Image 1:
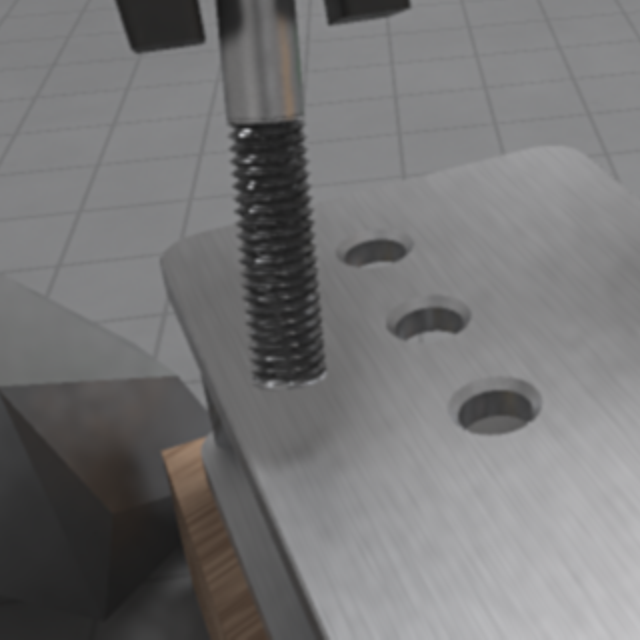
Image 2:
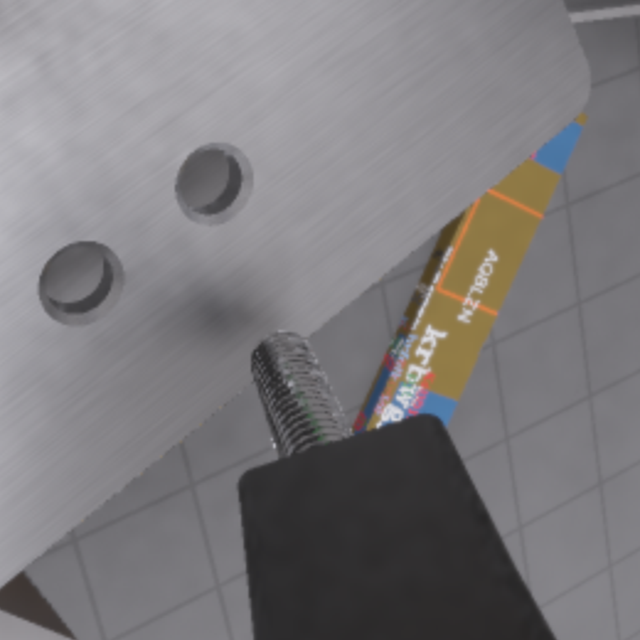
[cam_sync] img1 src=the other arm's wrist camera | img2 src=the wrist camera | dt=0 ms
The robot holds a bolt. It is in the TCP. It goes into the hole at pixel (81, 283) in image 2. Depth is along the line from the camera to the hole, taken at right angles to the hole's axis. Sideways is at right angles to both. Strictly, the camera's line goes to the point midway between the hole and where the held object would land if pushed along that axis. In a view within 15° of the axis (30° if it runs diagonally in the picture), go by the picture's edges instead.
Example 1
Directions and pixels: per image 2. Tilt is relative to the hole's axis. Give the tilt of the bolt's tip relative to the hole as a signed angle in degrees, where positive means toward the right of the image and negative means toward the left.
+15°
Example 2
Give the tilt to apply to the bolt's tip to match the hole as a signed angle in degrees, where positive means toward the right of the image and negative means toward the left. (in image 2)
-15°
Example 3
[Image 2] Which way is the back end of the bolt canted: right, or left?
It's canted left.
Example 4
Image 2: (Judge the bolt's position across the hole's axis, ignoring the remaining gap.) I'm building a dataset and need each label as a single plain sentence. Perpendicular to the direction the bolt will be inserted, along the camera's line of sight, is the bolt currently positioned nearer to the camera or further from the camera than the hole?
It is positioned further from the camera.
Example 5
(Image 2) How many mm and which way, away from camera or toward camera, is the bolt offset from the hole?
27.9 mm away from the camera.
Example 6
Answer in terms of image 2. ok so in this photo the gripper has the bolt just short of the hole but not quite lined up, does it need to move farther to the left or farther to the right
farther to the left
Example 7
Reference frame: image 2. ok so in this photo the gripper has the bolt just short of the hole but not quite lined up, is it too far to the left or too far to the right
too far to the right
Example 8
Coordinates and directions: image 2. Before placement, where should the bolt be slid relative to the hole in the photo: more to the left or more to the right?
It should be slid more to the left.
